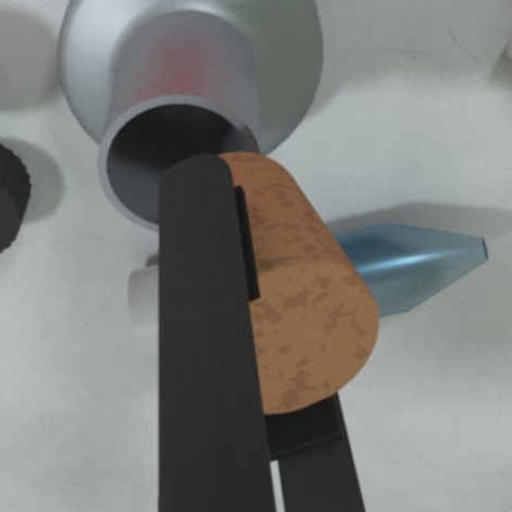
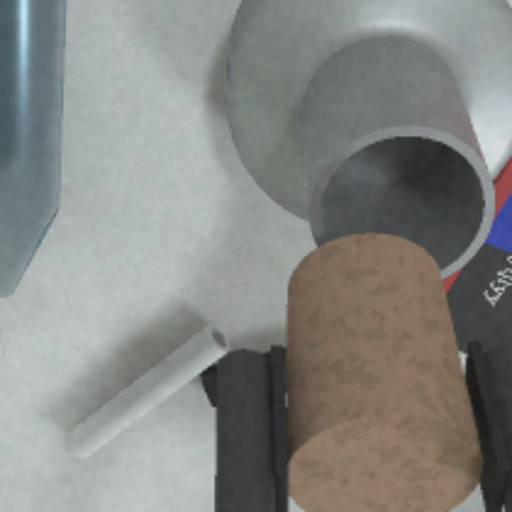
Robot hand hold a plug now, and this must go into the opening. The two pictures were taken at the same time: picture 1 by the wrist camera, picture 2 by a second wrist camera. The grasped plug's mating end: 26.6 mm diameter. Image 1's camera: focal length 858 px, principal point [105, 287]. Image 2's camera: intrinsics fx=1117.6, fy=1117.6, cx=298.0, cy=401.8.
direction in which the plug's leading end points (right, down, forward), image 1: [-0.07, -0.55, 0.83]
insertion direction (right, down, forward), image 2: [-0.03, -0.63, 0.78]
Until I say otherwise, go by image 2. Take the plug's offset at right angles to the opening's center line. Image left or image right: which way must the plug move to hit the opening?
Image right
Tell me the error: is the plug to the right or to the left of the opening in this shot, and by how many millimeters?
To the left, 8.2 millimeters
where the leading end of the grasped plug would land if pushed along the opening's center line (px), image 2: [359, 253]
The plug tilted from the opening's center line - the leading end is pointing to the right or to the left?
right
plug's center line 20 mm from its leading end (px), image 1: [256, 277]
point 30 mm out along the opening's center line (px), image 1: [169, 268]
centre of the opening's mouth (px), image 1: [178, 169]
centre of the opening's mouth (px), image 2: [402, 212]
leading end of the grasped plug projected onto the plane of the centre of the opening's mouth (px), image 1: [232, 181]
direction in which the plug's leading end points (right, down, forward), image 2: [-0.04, -0.78, 0.62]
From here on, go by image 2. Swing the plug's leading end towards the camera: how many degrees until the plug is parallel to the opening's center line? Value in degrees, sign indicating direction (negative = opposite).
-12
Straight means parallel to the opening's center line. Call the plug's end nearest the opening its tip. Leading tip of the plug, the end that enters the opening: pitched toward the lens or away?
Toward the lens
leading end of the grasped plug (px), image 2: [364, 290]
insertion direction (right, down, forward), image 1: [0.11, -0.64, 0.76]
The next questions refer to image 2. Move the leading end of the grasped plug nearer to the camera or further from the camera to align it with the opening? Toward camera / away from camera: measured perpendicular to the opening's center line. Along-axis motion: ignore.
nearer
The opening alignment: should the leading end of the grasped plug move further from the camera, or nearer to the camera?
nearer
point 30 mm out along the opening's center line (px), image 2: [423, 315]
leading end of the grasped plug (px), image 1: [232, 216]
